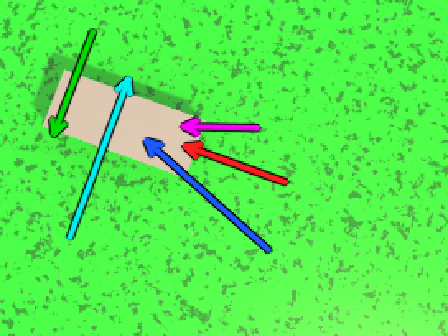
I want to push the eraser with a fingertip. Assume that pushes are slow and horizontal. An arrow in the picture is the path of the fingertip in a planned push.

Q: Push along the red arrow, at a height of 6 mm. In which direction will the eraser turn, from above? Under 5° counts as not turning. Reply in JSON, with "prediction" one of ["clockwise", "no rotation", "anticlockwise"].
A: {"prediction": "no rotation"}
